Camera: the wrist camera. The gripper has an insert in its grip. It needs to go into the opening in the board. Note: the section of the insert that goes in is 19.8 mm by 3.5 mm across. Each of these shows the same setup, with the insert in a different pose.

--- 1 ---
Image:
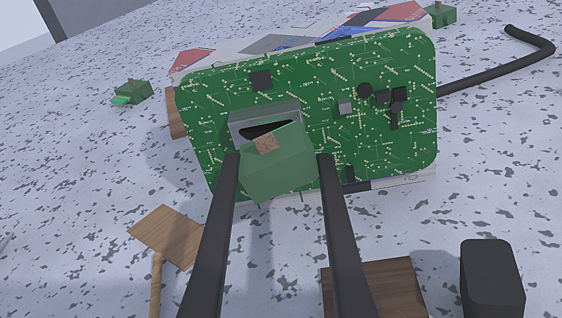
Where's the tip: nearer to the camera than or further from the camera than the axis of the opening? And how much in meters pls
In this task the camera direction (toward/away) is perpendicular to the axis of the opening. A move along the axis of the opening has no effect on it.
0.0010 m nearer
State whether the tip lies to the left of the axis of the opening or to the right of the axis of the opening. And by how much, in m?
0.0036 m right
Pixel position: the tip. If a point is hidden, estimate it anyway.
[275, 133]
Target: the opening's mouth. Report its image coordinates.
[266, 130]
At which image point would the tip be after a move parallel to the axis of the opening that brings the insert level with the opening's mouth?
[275, 129]

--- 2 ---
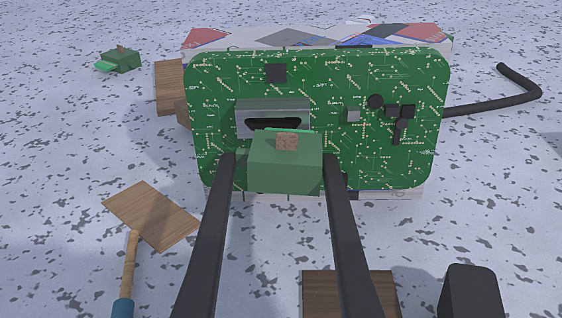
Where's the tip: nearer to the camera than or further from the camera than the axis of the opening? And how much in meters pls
0.0020 m further
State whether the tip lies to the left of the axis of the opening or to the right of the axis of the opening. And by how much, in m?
0.0066 m right
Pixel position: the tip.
[289, 132]
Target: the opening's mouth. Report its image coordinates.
[273, 124]
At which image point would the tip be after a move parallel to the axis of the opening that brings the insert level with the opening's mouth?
[289, 129]

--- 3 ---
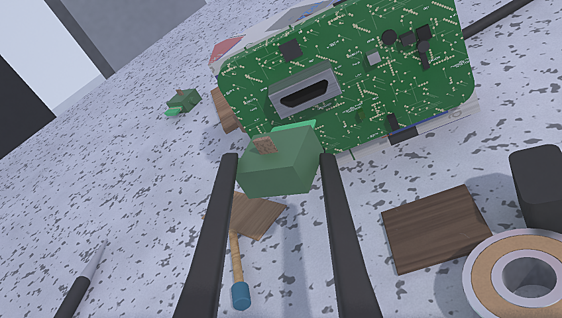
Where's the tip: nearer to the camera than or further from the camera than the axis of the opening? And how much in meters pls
0.0008 m further
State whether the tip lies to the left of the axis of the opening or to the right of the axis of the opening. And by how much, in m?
0.0049 m left
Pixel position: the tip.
[295, 126]
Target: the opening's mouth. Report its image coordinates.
[305, 95]
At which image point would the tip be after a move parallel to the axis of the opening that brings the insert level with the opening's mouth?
[294, 97]

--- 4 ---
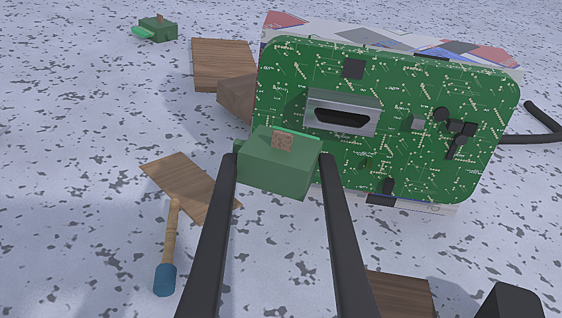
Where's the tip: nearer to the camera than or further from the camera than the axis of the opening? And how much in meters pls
0.0036 m further
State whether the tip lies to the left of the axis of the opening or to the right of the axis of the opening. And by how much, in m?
0.0180 m left
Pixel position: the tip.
[295, 135]
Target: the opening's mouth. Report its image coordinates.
[341, 118]
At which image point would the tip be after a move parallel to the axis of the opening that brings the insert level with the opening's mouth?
[296, 126]
